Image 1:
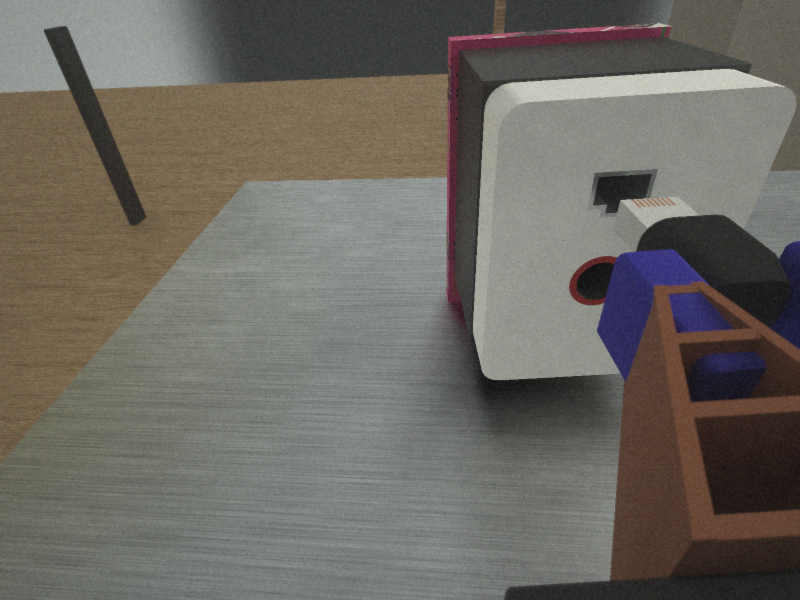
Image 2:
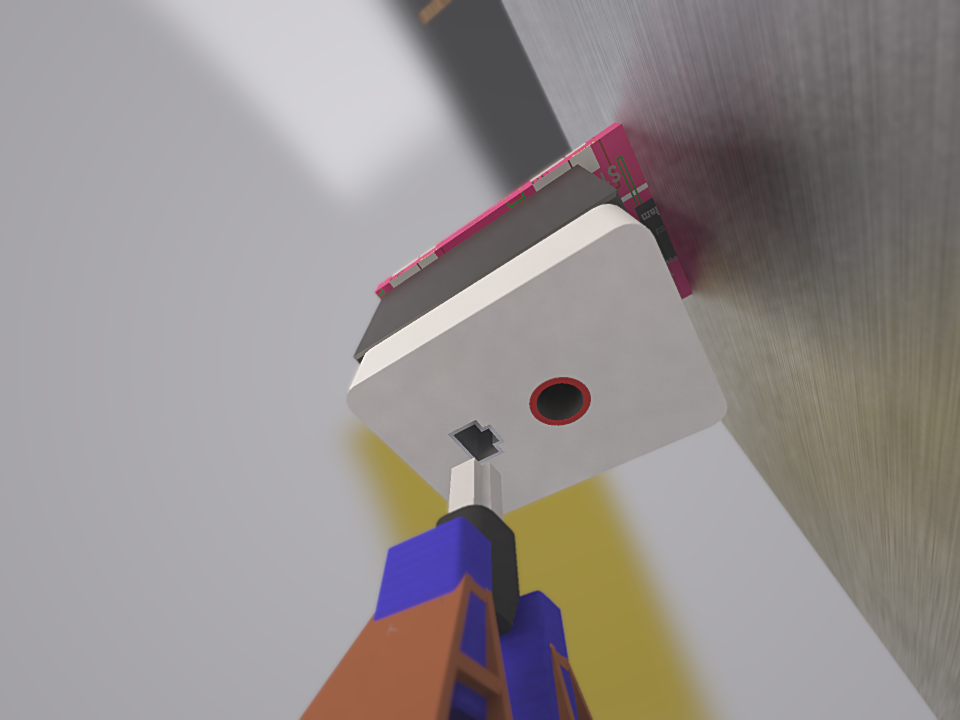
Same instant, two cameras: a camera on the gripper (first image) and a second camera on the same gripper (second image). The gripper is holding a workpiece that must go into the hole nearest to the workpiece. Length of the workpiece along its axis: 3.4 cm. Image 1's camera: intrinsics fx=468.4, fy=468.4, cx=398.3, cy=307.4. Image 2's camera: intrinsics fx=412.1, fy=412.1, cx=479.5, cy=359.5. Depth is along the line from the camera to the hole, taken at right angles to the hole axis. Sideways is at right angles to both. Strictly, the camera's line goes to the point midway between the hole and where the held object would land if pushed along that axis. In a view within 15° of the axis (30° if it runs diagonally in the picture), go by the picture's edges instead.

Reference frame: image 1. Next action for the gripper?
It's lined up and straight, so slide it straight in.
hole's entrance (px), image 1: (621, 189)
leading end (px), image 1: (644, 212)
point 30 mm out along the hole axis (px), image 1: (689, 257)
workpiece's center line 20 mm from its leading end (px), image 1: (694, 262)
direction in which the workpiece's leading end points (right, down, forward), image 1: [-0.02, -0.60, 0.80]
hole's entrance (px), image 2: (476, 443)
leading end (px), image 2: (476, 476)
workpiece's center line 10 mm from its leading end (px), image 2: (476, 510)
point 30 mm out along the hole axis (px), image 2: (475, 544)
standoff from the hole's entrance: 11.6 mm
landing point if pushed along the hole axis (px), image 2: (476, 443)
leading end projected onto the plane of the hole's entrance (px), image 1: (621, 190)
